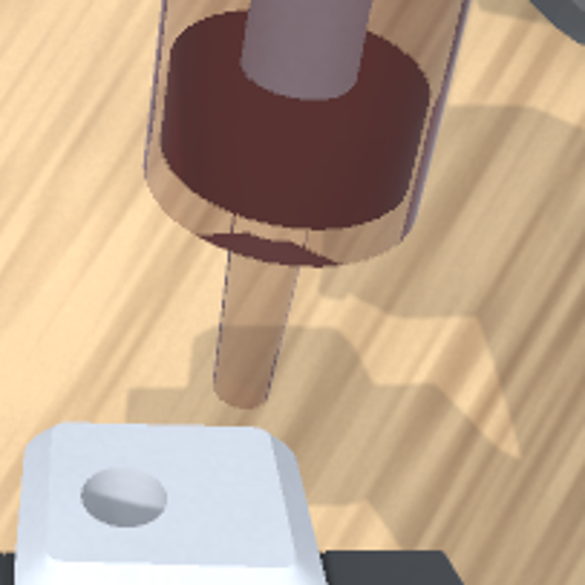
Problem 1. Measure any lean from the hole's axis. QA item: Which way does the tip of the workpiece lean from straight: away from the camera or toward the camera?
The tip leans 9° away from the camera.
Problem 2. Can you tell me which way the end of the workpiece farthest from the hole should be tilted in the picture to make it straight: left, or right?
Left
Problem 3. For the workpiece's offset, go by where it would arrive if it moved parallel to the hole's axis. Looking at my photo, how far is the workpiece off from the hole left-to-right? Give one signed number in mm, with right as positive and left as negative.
+8.0 mm
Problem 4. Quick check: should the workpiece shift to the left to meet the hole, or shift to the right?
It should shift to the left.
